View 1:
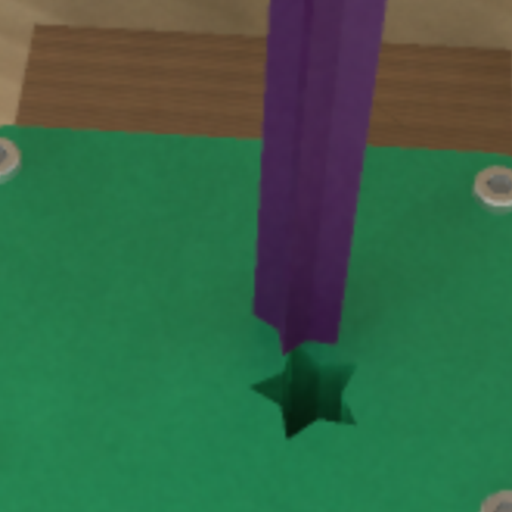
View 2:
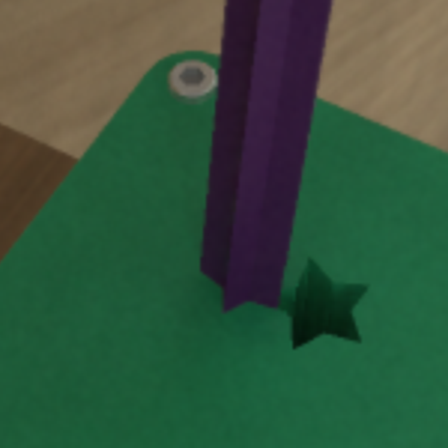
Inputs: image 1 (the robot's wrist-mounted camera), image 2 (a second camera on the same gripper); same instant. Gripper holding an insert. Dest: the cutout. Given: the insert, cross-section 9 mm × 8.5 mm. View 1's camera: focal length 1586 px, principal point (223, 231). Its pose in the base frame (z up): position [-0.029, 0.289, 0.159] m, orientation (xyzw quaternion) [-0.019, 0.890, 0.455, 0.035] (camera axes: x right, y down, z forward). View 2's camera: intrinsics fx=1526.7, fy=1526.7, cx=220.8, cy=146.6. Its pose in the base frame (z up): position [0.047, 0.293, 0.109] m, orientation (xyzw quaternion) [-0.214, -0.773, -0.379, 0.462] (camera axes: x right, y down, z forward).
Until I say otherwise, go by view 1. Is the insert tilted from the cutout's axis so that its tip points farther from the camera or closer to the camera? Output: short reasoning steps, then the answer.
Tip at (299, 319)
30 mm back along its center line: (318, 139)
If it were straight, that would be at (310, 127)
The difference has a component of 11.7 px closer to the camera
At about 9.21 px/mm, that's 11.7 / 9.21 = 1.3 mm
Its back end leans asin(1.3 / 30) = 2° that way, so its tip points farther from the camera
Final answer: Farther
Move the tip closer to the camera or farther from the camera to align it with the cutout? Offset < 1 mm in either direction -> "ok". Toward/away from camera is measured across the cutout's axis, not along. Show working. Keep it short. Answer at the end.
View 1: tip at (299, 319), cutout at (308, 390)
View 2: tip at (244, 281), cutout at (319, 305)
Let g be the gap along the axis, d the offset away from view 1's camera, and s the offset to the right in view 1
s ≈ -1.3 mm
In view 1 it looks 6.9 mm out along the axis: 0.5 g + 0.86 d + 0.01 s = 6.9
In view 2 it looks -7.8 mm across the axis (right is positive): -0.93 d + 0.36 s = -7.8
Solving: g = 0.3 mm, d = 7.9 mm
Final answer: Closer
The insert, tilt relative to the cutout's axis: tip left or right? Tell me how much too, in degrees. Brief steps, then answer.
Tip at (299, 319)
30 mm back along its center line: (318, 139)
If it were straight, that would be at (310, 127)
The difference has a component of 8.2 px right
At about 11.86 px/mm, that's 8.2 / 11.86 = 0.7 mm
Its back end leans asin(0.7 / 30) = 1° that way, so its tip points left
Final answer: Left, 1°
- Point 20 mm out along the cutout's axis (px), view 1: (317, 273)
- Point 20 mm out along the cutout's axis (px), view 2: (334, 187)
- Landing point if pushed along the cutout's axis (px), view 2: (244, 283)
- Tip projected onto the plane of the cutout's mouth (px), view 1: (299, 321)
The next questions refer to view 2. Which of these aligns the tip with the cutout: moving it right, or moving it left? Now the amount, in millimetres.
Right, 7.7 mm
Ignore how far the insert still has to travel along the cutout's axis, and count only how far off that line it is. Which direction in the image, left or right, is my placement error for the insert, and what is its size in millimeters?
Left, 7.7 mm
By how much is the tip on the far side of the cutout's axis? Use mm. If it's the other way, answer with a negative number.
1.9
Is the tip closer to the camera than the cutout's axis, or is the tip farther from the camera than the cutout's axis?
Farther
